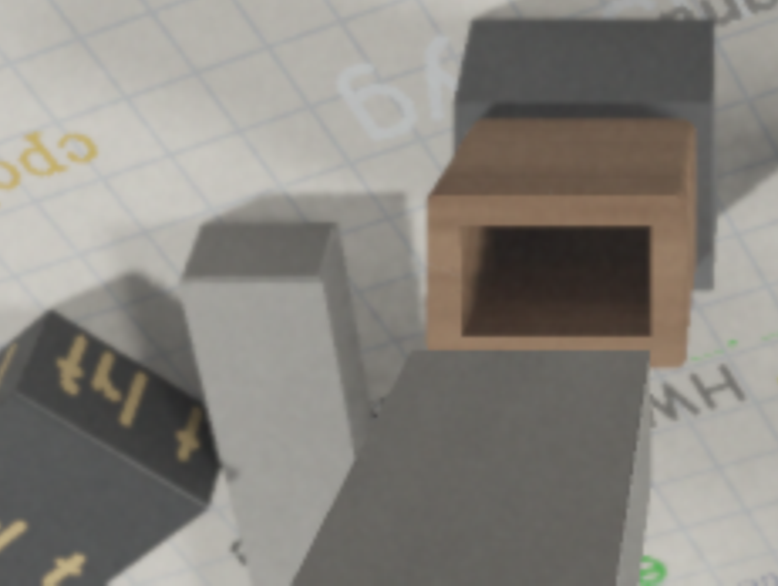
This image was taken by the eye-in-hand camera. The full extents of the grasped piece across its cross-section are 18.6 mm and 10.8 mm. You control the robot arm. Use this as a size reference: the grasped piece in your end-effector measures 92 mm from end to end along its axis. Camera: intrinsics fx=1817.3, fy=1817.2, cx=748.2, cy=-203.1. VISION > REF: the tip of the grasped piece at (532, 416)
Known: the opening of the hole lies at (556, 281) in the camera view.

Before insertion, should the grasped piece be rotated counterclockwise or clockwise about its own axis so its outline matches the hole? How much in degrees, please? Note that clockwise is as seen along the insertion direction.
0°
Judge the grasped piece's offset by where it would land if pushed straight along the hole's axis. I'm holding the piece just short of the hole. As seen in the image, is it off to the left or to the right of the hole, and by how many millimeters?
To the right, 2 mm
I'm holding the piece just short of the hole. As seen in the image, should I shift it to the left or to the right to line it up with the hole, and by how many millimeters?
To the left, 2 mm
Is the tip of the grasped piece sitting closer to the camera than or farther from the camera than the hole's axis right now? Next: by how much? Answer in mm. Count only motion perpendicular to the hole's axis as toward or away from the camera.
3 mm closer
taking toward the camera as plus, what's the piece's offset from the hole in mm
+3 mm
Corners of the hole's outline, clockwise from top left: (460, 225), (651, 225), (651, 336), (461, 336)
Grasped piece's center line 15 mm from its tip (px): (506, 501)
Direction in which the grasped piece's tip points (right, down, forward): [0.00, -0.06, 1.00]
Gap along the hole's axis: 41 mm
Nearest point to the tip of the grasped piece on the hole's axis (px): (500, 450)
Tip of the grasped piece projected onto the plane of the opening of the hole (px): (580, 254)
